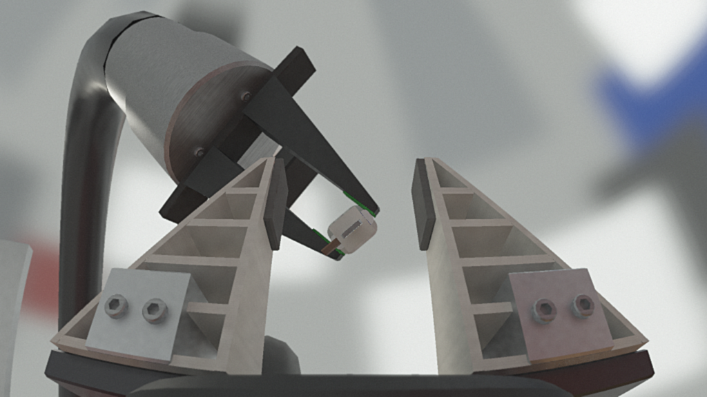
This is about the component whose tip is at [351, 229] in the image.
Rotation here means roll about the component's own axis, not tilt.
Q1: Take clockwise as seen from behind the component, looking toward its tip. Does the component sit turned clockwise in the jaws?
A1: No
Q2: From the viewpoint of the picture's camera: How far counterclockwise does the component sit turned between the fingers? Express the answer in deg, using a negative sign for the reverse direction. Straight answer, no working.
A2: -11
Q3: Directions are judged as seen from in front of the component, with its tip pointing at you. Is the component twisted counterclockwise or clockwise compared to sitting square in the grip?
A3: Clockwise
